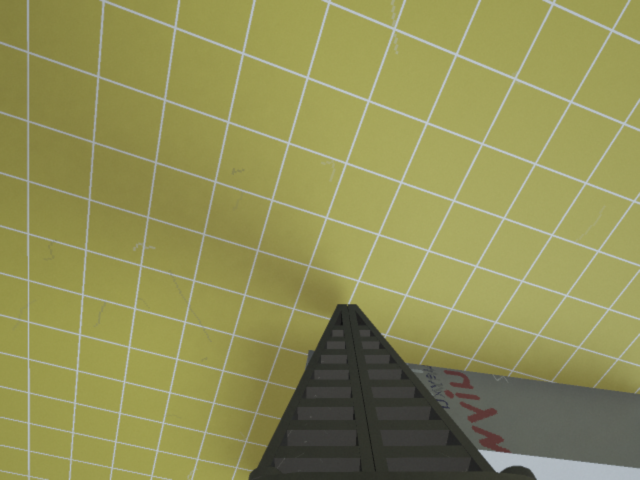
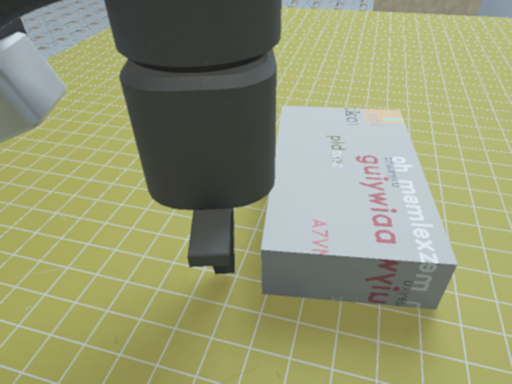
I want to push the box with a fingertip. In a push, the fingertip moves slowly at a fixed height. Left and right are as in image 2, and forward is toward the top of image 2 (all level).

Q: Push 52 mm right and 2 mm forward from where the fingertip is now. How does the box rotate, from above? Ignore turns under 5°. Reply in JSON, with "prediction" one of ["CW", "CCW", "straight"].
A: {"prediction": "CCW"}
